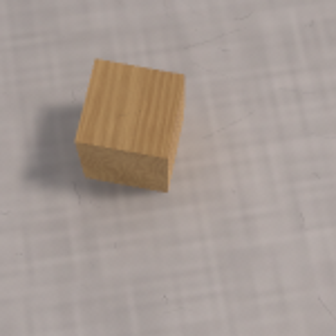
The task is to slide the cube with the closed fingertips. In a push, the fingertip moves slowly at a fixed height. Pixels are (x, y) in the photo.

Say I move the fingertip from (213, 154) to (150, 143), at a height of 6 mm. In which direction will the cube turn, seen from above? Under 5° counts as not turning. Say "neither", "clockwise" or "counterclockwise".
neither
